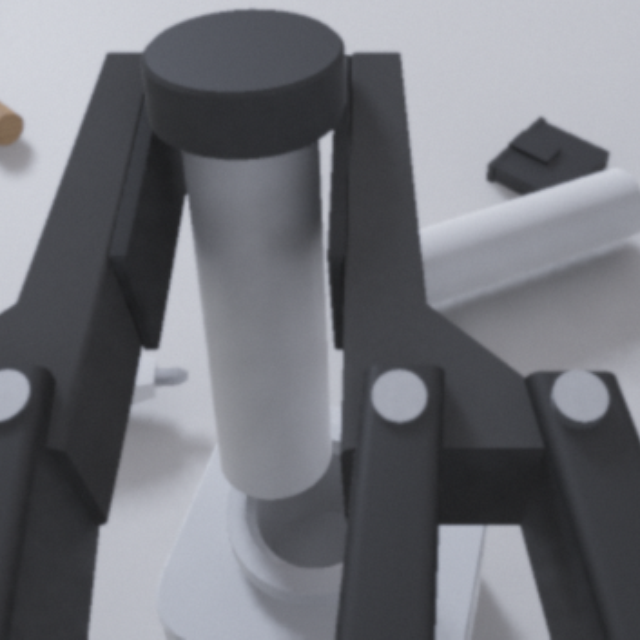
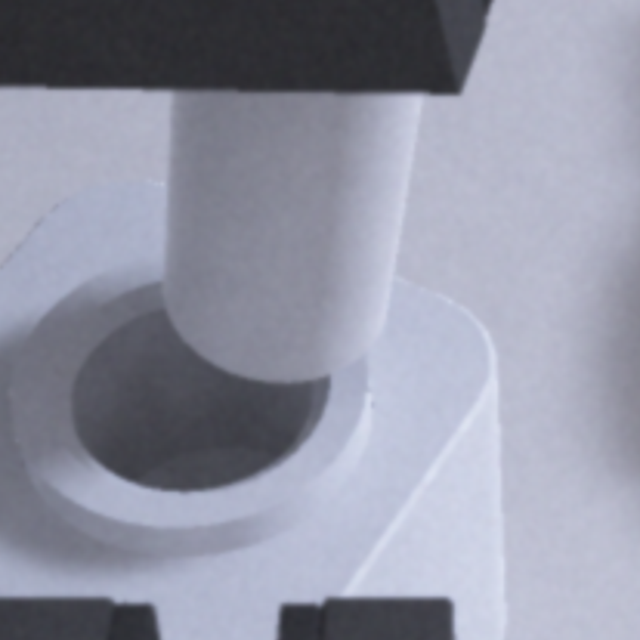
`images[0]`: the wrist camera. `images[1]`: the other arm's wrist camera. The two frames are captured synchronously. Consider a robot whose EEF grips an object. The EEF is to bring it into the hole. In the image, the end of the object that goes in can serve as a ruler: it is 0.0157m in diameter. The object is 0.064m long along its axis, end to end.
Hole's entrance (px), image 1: x=317, y=502
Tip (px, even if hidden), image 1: x=276, y=456
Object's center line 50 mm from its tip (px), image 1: x=252, y=154
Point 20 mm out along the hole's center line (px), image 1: x=310, y=420
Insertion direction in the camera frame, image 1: [0.00, 0.78, 0.63]
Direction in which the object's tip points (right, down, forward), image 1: [0.00, 0.87, 0.49]
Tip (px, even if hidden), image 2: x=275, y=299
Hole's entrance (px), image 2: x=189, y=383
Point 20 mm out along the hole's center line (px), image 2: x=150, y=180
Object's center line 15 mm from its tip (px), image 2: x=290, y=153
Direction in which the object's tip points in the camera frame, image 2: [-0.17, 0.48, 0.86]
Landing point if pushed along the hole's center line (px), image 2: x=280, y=333
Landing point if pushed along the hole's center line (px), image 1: x=278, y=470

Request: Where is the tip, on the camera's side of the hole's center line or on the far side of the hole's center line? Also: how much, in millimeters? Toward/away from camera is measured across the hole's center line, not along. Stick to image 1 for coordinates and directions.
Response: Far side, 5.8 mm

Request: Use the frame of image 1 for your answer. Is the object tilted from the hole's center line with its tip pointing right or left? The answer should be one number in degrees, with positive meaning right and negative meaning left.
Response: -2

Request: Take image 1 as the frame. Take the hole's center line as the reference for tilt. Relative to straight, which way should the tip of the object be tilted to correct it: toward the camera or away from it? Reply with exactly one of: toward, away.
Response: away

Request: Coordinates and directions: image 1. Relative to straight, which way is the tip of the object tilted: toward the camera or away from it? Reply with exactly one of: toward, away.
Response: toward

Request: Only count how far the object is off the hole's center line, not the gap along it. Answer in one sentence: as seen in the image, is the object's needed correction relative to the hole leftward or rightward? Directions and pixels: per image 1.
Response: Its needed correction is rightward.

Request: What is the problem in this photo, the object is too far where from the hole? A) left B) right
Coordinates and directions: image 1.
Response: A

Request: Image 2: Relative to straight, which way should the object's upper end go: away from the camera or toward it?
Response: Its upper end should go away from the camera.

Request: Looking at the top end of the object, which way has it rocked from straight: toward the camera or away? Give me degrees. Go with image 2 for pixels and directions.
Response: Toward the camera, 4°
